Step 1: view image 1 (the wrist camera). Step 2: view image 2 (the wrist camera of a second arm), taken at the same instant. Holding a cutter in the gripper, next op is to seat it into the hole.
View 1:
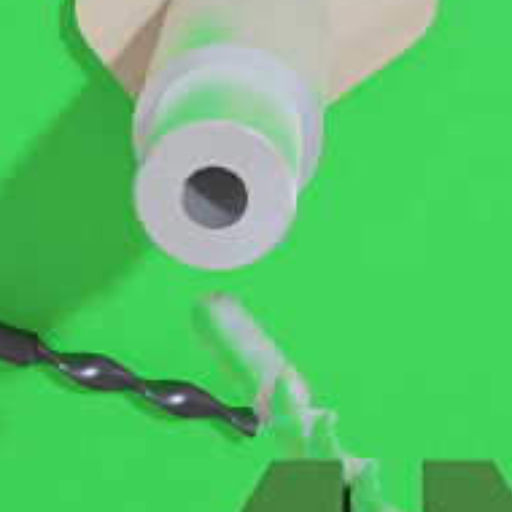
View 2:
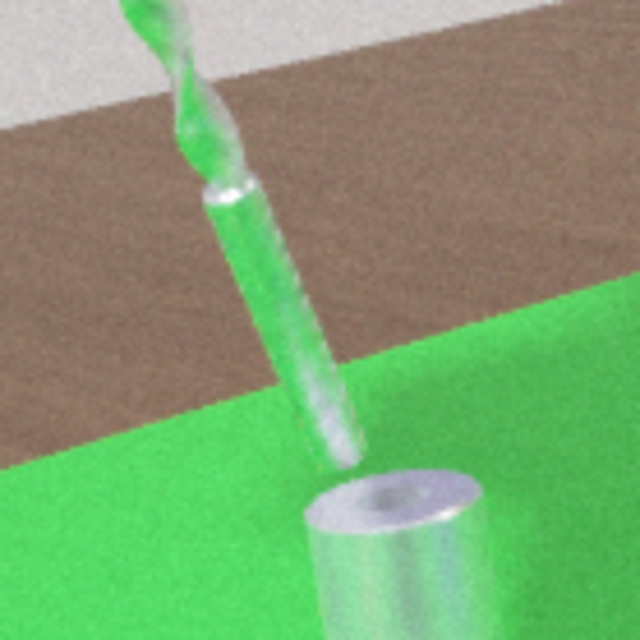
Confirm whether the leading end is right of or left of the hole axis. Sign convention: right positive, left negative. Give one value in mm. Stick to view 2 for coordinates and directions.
-3.8
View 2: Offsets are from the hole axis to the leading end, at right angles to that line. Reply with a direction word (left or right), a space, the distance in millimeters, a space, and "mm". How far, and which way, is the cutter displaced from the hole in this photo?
left 3.8 mm
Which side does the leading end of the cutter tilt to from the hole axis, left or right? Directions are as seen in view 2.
Right
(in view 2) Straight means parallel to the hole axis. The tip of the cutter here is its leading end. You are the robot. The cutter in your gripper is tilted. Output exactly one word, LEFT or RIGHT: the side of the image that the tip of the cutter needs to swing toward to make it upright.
LEFT
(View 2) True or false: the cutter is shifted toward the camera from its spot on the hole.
False
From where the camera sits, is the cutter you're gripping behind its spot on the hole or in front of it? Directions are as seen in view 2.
Behind
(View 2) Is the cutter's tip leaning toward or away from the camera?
It's leaning away from the camera.
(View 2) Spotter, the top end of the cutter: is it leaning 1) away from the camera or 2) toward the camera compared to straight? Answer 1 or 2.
2
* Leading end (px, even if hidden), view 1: (214, 315)
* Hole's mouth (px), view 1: (214, 197)
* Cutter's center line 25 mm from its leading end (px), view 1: (272, 386)
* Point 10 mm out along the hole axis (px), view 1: (206, 238)
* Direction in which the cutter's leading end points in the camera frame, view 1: [-0.27, -0.10, 0.96]
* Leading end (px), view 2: (344, 459)
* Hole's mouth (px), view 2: (393, 498)
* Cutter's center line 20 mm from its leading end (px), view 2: (268, 279)
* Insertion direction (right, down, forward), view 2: [0.12, 0.96, 0.25]
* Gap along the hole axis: 0.8 mm
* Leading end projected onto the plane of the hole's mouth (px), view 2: (345, 467)
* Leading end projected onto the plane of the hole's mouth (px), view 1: (215, 312)
